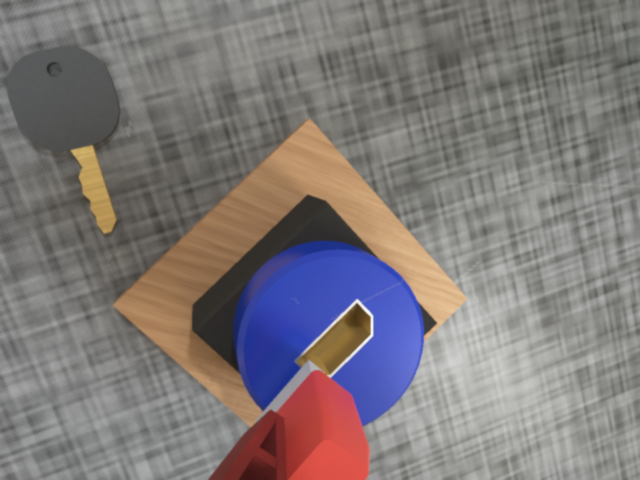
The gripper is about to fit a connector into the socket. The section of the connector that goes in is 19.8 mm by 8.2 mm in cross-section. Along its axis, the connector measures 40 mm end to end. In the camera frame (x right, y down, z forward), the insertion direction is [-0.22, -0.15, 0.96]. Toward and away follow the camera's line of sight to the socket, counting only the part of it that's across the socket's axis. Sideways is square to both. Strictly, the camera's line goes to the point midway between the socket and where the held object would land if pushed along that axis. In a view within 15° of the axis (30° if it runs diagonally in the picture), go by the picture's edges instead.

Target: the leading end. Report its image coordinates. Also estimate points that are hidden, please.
(294, 400)
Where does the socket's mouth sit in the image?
(338, 343)
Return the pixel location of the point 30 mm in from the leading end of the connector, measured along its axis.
(301, 470)
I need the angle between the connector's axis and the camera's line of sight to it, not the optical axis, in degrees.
25.1°
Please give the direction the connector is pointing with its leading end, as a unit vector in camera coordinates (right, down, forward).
[-0.09, -0.15, 0.98]
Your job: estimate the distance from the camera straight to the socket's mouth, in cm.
13.7 cm
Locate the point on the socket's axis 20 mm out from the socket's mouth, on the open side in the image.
(362, 374)
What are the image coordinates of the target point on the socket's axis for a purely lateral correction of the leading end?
(341, 346)
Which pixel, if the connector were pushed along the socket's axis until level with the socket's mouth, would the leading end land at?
(293, 395)
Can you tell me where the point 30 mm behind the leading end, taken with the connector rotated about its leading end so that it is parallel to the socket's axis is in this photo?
(322, 469)
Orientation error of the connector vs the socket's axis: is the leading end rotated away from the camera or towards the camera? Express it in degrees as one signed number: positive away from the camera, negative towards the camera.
3.7
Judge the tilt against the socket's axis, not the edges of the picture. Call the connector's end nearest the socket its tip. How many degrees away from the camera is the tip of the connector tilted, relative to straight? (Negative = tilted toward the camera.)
3.7°
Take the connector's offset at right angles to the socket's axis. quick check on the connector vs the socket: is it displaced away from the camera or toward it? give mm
away from the camera, 5.9 mm
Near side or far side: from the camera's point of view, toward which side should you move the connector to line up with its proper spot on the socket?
Near side
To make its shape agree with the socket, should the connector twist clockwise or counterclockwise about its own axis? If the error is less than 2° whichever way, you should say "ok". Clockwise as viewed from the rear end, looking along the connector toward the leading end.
clockwise
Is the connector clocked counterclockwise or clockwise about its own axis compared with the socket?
counterclockwise
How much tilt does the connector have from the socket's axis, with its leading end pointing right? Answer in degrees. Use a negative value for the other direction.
6.7
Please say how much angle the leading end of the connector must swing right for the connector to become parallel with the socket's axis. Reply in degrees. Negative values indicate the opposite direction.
-6.7
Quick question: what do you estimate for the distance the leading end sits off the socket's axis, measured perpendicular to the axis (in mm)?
17.1 mm
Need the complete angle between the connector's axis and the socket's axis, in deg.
7.7°
